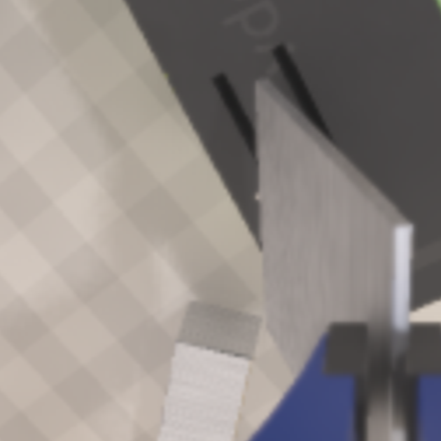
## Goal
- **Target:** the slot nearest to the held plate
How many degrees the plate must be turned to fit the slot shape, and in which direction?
25° counterclockwise
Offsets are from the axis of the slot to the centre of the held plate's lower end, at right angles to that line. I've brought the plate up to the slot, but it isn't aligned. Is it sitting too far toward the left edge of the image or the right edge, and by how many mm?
The left edge, 1.4 mm
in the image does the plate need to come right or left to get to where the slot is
right
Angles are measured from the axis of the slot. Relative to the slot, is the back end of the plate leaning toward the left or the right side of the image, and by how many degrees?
Toward the right side, 21 degrees
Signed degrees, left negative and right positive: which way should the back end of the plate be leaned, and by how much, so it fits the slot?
-21°
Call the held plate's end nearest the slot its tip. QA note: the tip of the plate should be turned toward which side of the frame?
Right
